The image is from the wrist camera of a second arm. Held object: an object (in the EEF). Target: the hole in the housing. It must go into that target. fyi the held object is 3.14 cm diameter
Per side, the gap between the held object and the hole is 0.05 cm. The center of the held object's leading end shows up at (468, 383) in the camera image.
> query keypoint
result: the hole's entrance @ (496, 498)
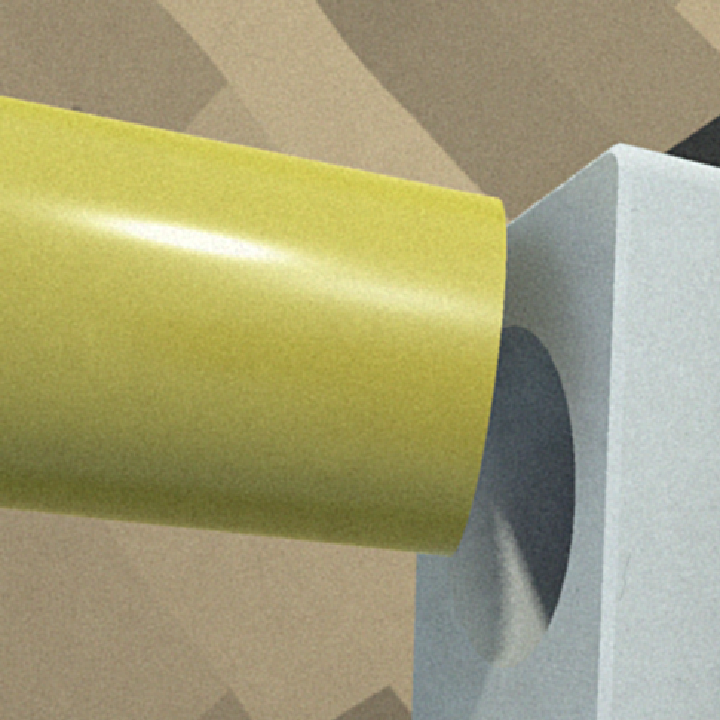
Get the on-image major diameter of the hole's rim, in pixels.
341
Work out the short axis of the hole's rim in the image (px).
131
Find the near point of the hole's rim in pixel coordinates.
(574, 515)
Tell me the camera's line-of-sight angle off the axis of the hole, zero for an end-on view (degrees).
68
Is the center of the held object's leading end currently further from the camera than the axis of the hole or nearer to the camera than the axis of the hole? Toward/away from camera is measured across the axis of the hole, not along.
Nearer
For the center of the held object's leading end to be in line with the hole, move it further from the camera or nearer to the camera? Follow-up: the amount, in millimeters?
2 mm further
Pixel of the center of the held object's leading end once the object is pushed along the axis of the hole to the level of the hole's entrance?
(513, 388)
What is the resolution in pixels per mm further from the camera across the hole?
4.0
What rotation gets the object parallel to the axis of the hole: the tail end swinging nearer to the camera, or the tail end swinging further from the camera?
Nearer
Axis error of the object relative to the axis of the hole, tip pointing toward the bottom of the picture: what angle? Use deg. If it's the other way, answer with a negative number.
4
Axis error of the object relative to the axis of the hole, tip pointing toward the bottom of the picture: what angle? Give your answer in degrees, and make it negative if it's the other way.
4
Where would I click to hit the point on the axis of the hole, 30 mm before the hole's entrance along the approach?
(153, 485)
